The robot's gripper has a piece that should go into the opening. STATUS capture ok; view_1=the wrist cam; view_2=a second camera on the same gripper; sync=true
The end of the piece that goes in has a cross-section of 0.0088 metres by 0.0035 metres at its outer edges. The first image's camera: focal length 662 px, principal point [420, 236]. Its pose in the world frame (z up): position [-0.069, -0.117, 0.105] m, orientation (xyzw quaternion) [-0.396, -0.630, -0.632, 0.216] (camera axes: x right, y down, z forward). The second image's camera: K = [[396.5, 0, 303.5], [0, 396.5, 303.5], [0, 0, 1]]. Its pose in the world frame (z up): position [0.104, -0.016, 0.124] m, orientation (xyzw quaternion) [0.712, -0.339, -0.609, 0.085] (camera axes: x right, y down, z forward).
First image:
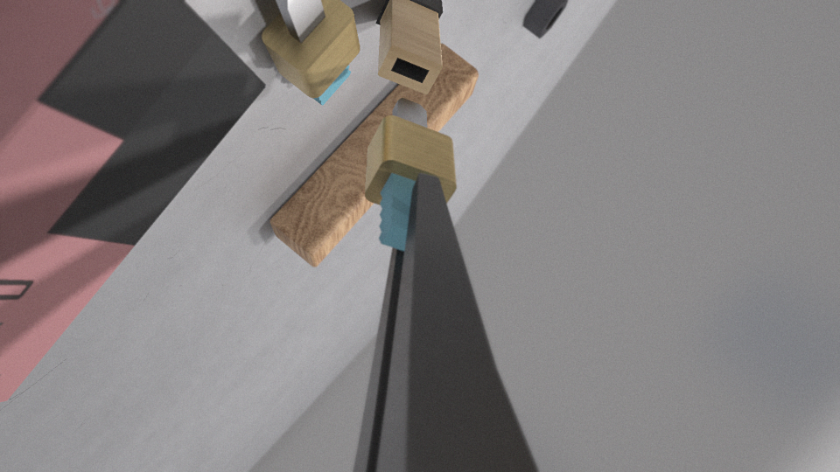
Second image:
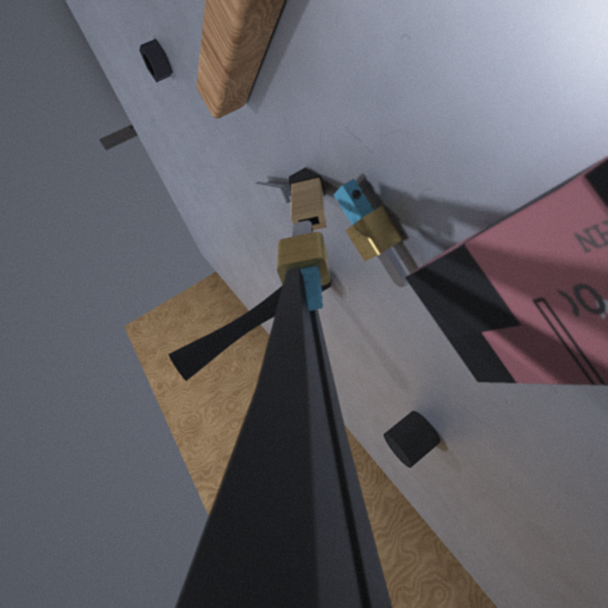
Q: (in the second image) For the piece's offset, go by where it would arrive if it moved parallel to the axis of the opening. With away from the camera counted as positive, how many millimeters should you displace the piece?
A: 5 mm
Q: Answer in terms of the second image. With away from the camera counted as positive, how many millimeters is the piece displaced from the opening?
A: -5 mm
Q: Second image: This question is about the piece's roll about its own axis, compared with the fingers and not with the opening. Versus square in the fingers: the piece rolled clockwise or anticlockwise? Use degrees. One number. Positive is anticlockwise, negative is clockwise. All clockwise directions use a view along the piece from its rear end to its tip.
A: -8
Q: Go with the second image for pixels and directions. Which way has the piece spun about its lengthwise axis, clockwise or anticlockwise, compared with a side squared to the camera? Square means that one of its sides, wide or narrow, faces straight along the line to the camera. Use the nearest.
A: anticlockwise
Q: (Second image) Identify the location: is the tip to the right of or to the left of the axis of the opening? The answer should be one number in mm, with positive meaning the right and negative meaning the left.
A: -3
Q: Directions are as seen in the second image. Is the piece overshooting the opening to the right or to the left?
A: left
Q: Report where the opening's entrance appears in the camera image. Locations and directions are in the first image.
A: [410, 70]
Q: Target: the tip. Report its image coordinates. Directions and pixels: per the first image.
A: [409, 103]
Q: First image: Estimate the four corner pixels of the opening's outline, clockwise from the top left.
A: [397, 58], [428, 70], [422, 82], [391, 70]
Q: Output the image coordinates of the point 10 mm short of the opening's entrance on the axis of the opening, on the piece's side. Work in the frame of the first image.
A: [410, 90]
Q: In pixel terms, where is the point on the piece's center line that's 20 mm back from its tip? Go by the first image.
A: [410, 148]
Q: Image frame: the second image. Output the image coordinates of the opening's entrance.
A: [309, 222]
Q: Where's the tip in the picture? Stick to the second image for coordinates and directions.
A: [302, 223]
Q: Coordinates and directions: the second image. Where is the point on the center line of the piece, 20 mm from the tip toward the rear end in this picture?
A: [303, 249]
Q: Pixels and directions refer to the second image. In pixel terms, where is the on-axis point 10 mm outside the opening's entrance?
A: [309, 234]
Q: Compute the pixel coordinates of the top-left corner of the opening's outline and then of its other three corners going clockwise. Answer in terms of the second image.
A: [298, 220], [317, 216], [319, 223], [300, 227]
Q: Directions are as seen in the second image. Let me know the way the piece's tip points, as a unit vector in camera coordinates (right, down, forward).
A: [-0.02, -0.71, 0.71]
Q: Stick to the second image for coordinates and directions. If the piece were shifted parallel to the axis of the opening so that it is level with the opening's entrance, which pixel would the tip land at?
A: [302, 214]
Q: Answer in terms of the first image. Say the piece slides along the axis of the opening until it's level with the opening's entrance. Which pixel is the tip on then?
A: [409, 87]
